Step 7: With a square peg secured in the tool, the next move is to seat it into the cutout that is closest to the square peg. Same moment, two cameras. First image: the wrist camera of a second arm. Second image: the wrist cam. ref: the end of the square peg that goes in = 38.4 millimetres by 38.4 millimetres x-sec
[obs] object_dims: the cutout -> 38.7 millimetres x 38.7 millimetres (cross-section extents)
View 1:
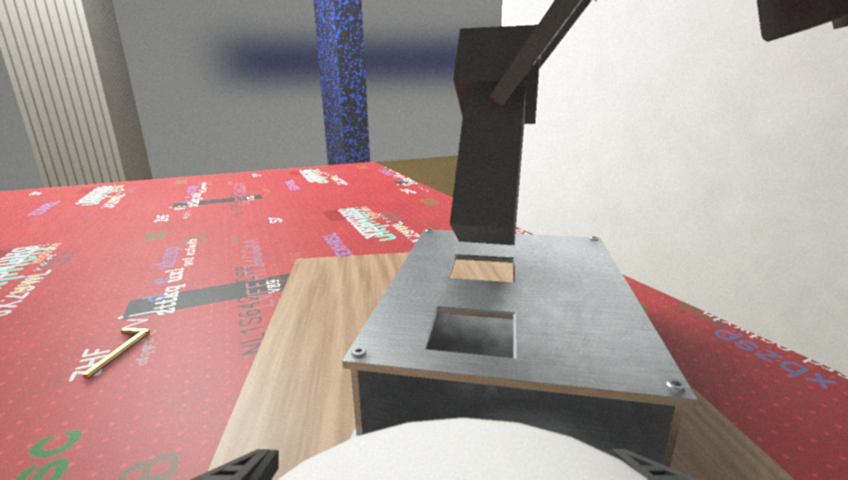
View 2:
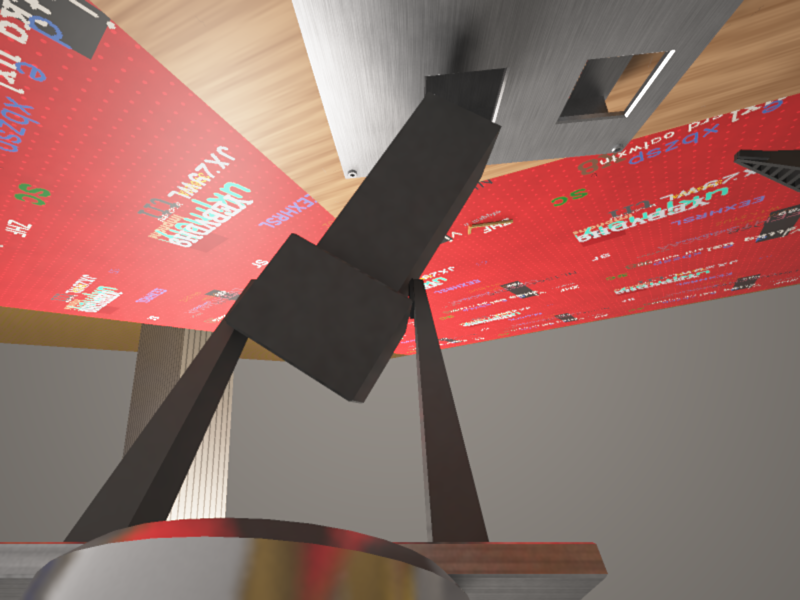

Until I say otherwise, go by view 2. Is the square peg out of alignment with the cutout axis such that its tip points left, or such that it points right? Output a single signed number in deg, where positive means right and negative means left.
33.4
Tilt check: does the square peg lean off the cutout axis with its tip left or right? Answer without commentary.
Right
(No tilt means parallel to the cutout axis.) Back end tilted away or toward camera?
toward
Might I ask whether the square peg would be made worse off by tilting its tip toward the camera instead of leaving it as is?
No
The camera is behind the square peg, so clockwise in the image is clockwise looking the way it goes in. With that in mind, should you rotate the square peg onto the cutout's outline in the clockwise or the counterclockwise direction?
Rotate it in the counterclockwise direction.
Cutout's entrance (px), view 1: [482, 266]
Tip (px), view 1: [483, 235]
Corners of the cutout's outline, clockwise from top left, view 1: [456, 254], [513, 257], [513, 281], [448, 277]
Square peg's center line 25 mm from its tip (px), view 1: [487, 199]
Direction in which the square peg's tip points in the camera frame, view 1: [-0.13, 0.96, -0.25]
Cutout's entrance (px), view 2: [461, 106]
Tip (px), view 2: [457, 137]
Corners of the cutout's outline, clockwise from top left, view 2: [426, 77], [507, 69], [491, 129], [424, 136]
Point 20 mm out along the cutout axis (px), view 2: [466, 136]
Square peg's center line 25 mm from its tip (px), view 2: [434, 172]
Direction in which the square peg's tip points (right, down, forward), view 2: [0.51, -0.82, 0.26]
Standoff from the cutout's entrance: 20 mm
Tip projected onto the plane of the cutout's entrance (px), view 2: [453, 107]
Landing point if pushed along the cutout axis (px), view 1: [482, 264]
